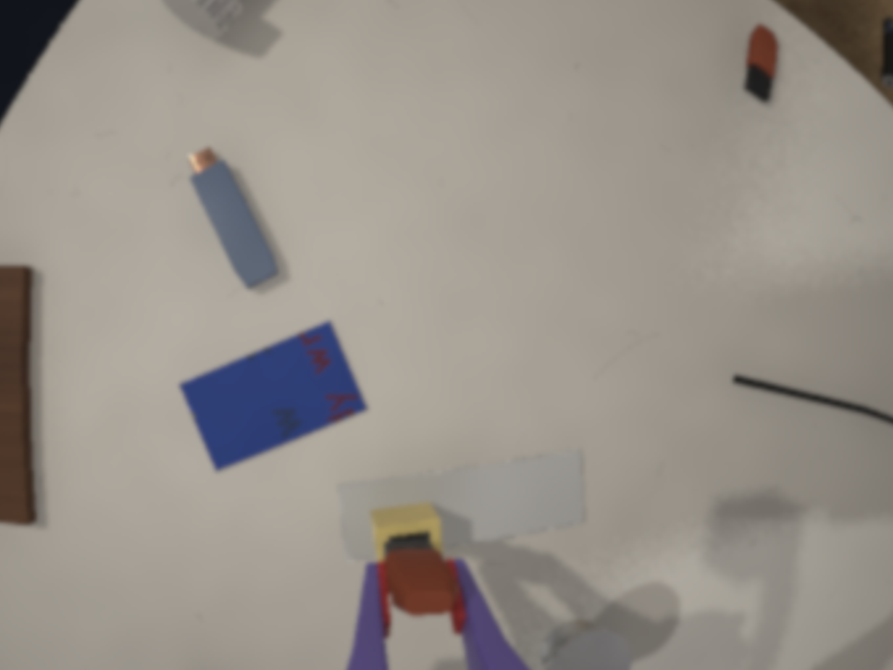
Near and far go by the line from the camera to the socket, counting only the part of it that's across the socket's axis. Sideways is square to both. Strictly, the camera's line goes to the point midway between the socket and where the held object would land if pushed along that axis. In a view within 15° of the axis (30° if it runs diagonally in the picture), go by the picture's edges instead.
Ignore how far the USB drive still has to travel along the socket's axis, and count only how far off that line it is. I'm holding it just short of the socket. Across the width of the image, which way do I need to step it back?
To the right.

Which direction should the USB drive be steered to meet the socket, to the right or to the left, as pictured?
It should be steered to the right.

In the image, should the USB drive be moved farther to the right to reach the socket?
Yes

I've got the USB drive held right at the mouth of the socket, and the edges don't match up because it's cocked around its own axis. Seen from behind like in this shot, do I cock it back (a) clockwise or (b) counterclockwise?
b

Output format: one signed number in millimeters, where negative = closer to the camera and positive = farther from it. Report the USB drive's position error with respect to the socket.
-5.9
